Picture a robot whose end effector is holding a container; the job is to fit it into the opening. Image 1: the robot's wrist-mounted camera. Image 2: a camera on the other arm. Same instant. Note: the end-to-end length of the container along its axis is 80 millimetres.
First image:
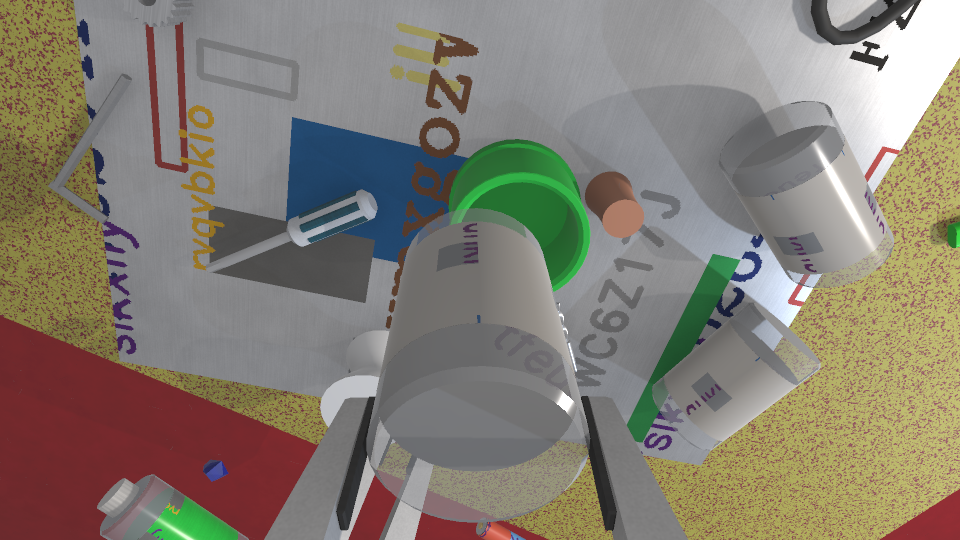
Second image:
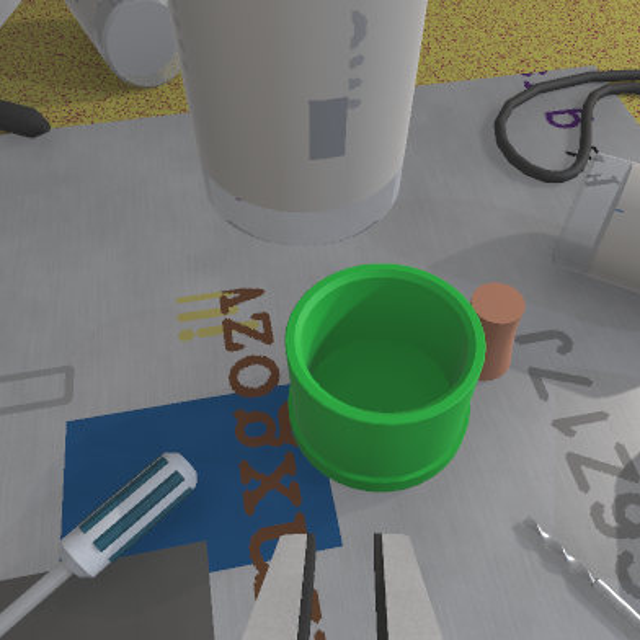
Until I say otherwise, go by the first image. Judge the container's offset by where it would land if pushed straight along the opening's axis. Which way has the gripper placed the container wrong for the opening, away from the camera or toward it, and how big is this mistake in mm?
Toward the camera, 17.0 mm.
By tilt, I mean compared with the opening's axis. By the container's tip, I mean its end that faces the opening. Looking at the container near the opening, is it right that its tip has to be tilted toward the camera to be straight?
No
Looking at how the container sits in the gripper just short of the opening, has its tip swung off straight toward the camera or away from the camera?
Its tip has swung 2.0° toward the camera.
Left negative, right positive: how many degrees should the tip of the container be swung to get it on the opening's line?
1.6°
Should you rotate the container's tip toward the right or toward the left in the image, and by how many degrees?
Toward the right, 1.6°
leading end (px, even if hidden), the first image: (474, 270)
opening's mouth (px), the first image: (518, 241)
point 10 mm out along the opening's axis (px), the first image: (520, 251)
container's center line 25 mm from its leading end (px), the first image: (475, 311)
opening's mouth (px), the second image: (385, 336)
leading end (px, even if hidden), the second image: (302, 180)
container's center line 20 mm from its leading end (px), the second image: (301, 108)
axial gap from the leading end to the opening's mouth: 56.9 mm
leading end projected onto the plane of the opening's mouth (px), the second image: (312, 320)
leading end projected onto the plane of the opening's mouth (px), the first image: (477, 209)
